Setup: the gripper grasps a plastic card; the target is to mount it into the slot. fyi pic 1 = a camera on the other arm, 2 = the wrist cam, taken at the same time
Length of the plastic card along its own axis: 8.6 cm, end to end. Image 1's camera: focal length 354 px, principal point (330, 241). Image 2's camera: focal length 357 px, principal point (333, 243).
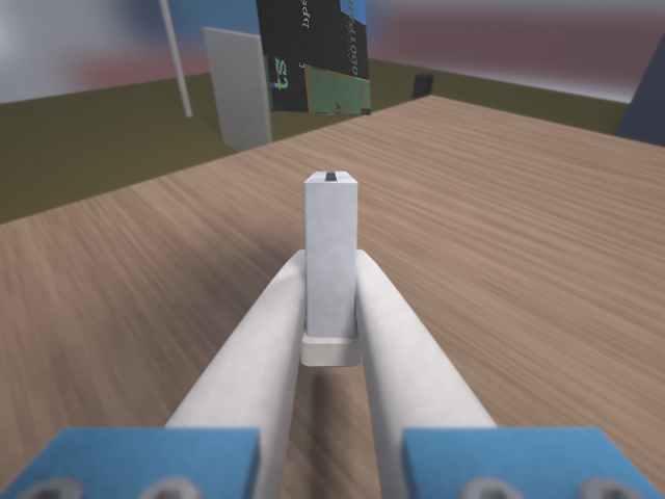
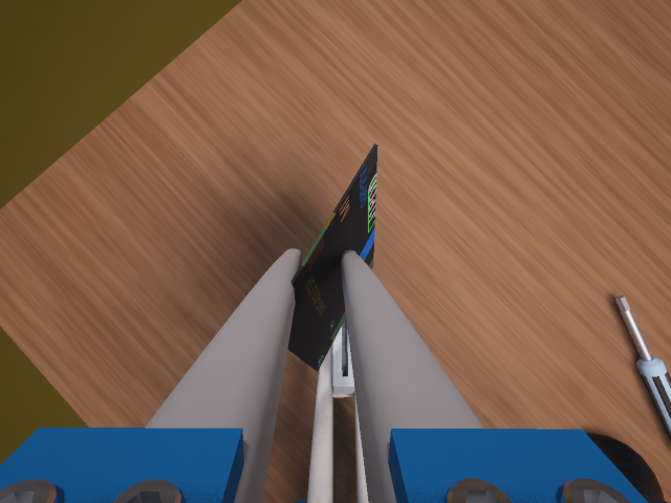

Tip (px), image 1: (332, 113)
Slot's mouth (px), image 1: (330, 175)
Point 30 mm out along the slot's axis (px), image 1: (330, 65)
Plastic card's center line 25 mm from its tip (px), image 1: (323, 10)
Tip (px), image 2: (346, 315)
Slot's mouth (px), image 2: (344, 317)
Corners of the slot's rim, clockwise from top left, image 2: (340, 265), (346, 265), (348, 376), (342, 376)
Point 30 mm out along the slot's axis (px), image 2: (346, 297)
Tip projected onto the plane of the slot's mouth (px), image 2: (345, 325)
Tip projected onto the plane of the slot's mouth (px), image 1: (332, 176)

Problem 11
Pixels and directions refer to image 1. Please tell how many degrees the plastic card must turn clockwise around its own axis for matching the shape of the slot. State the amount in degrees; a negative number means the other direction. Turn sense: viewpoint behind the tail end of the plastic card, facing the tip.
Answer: -28.8

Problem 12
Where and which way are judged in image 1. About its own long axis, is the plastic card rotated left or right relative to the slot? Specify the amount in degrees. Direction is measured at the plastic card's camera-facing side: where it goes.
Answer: Left, 28.8°

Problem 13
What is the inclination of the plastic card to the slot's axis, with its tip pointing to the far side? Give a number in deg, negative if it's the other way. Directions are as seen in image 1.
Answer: 2.4

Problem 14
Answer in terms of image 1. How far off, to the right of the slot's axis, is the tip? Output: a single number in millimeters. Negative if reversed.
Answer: 0

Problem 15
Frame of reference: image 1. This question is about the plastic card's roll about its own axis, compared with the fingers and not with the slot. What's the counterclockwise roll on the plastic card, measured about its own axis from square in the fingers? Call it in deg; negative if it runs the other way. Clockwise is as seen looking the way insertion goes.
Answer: -28.3

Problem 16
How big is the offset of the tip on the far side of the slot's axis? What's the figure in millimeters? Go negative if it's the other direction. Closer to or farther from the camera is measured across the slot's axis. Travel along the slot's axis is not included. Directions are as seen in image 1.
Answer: -4

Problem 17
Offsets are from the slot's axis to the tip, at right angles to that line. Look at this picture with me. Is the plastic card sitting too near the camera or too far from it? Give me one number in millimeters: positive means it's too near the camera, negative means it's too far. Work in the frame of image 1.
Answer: +4 mm

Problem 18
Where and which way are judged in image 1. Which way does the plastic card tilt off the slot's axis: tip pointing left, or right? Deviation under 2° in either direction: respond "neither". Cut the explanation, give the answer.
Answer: Right

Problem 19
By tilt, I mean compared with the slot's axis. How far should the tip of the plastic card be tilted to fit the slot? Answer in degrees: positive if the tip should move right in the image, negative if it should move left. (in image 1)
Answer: -5.3°

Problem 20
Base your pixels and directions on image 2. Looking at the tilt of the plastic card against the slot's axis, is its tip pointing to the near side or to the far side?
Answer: Far side

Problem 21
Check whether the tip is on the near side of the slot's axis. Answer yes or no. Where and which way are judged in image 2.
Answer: Yes

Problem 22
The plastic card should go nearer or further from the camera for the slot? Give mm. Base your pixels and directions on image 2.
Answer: Further, 4 mm.

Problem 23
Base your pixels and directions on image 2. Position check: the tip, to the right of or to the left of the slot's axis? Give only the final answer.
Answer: Right

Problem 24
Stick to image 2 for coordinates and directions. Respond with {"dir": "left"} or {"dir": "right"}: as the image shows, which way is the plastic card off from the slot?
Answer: {"dir": "right"}
